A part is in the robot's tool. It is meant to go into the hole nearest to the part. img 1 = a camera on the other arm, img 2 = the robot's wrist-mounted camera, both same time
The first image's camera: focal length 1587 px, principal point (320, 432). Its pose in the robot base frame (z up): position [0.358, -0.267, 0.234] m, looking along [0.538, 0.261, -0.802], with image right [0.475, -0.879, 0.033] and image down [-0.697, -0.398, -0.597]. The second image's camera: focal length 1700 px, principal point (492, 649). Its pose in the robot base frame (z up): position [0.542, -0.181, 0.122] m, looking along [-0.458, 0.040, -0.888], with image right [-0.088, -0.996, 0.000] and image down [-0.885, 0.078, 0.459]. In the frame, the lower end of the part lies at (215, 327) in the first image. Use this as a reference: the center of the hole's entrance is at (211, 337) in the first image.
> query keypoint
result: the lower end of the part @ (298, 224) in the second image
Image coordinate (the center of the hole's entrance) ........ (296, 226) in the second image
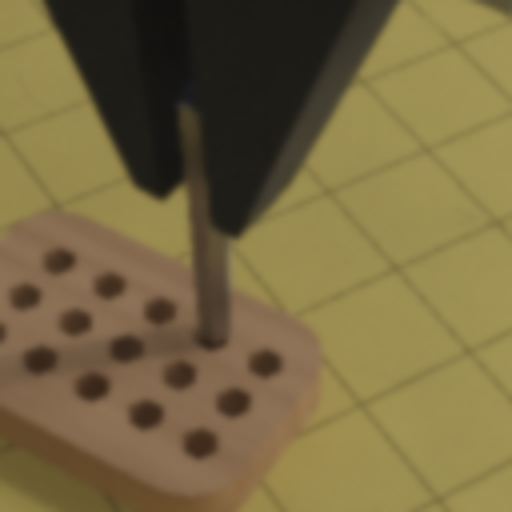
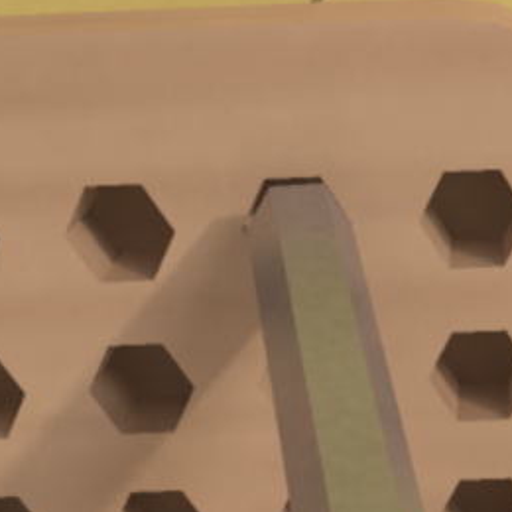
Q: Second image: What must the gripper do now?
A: Swing the part's back end 11° to the left and 15° toward the top of the picture, pivoting on its leading end. Turn it 2° anticlockwise, as seen from its back end. Move the part 0.7 mm toward the bottom of the picture. Then slide it straight in.
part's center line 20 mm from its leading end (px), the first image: (212, 283)
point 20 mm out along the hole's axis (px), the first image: (209, 262)
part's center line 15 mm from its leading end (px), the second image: (324, 351)
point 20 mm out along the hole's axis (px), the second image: (259, 314)
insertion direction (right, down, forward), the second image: [0.00, -0.46, 0.89]
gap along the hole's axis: 2.4 mm
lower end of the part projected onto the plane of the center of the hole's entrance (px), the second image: (302, 215)
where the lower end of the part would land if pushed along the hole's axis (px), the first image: (215, 335)
